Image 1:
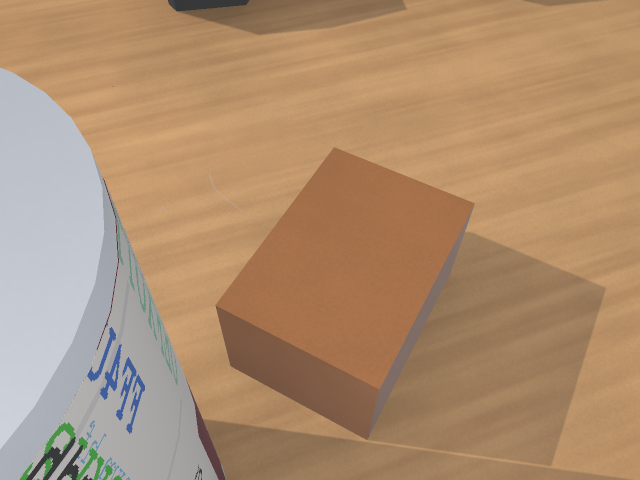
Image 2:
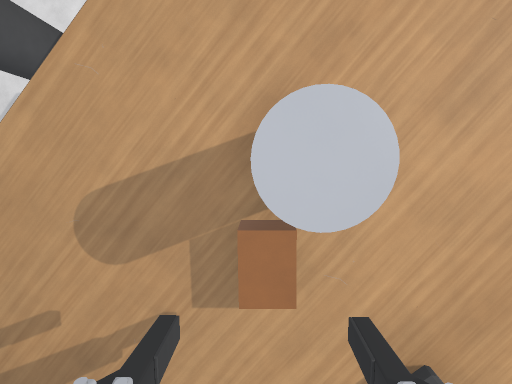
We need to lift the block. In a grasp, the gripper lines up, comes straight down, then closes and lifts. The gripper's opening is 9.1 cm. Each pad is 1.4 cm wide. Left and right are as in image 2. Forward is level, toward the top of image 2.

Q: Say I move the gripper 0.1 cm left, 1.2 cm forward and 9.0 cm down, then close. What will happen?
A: It's held firmly, and lifts cleanly.
